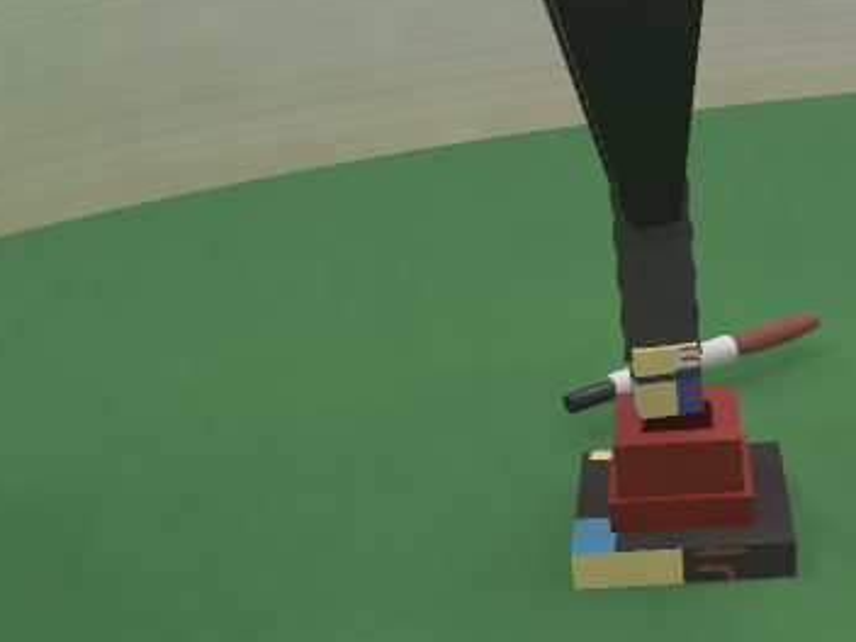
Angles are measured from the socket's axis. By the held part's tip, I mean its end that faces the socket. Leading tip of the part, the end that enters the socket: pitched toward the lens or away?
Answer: Toward the lens

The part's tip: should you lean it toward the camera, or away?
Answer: away

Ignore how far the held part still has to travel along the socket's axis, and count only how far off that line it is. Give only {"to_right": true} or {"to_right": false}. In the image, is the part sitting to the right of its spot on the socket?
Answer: {"to_right": false}

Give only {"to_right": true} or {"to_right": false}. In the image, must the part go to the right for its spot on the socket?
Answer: {"to_right": true}
